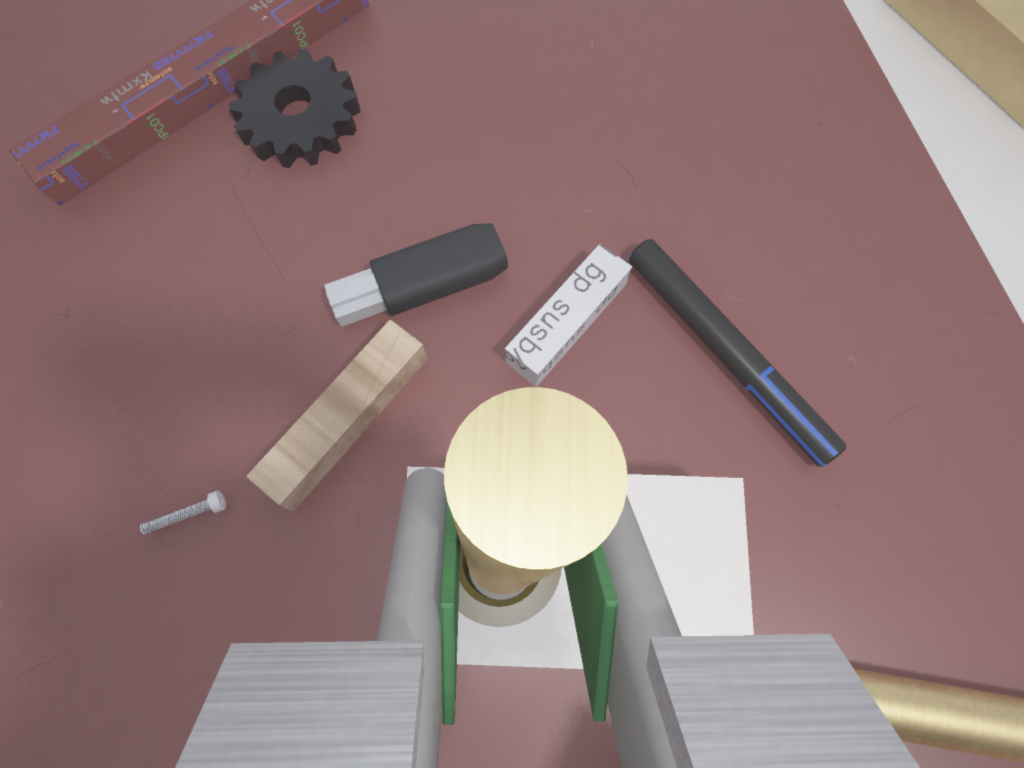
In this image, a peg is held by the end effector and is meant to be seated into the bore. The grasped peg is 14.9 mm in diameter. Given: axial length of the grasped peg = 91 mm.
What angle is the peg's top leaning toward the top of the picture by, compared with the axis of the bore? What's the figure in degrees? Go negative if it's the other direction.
+1
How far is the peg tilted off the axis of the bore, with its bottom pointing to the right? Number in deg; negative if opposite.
-2
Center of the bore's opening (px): (499, 560)
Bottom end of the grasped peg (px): (503, 557)
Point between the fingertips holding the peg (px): (512, 512)
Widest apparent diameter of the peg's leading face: 73 px
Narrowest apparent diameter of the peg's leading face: 71 px
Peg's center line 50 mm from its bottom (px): (513, 530)
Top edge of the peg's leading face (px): (503, 521)
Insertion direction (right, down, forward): [0.00, 0.30, 0.95]
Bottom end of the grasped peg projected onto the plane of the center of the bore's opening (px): (503, 560)
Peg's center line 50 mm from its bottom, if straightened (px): (499, 535)
